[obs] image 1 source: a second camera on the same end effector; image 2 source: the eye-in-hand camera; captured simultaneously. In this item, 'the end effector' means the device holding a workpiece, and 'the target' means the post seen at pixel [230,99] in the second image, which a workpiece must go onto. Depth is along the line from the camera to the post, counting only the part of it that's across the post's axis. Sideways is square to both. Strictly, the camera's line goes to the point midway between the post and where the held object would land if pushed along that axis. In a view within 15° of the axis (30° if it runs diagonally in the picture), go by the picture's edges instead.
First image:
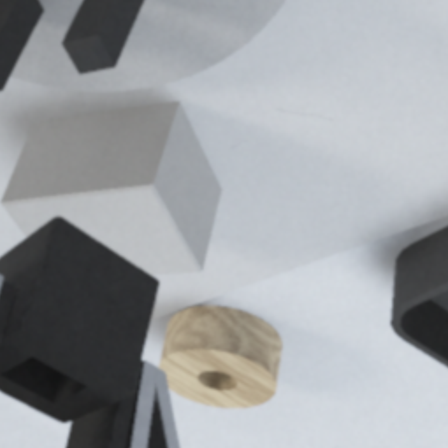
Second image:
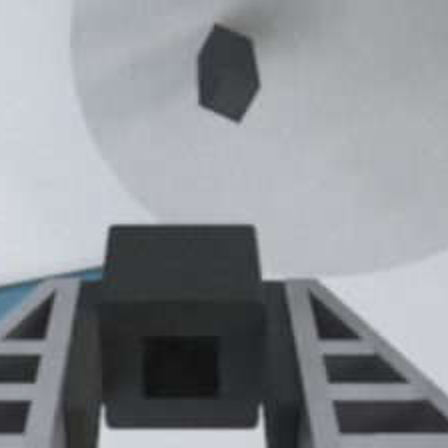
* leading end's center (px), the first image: (75, 270)
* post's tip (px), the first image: (86, 60)
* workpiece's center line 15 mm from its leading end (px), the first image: (46, 369)
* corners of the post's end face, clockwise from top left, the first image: (68, 52), (92, 47), (103, 68), (80, 73)
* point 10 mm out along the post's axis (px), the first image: (67, 103)
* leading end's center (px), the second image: (181, 285)
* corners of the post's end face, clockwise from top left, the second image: (223, 80), (250, 93), (236, 117), (209, 105)
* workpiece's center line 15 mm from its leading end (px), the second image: (181, 359)
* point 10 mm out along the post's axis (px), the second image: (232, 125)
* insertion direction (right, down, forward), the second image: [0.00, -0.60, 0.80]
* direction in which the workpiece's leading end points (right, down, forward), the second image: [0.00, -0.60, 0.80]
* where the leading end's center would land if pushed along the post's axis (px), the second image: (181, 145)
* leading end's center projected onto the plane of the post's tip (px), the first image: (147, 64)
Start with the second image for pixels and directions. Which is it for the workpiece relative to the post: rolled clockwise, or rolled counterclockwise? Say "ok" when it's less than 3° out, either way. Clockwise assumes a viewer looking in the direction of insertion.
counterclockwise
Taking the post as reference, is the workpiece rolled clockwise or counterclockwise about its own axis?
counterclockwise
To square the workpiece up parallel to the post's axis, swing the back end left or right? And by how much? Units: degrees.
0.0°
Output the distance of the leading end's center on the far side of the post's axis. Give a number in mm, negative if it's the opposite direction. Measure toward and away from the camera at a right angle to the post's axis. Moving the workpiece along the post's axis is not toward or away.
+7.3
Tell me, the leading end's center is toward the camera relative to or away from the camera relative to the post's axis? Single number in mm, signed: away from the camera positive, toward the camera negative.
+7.3
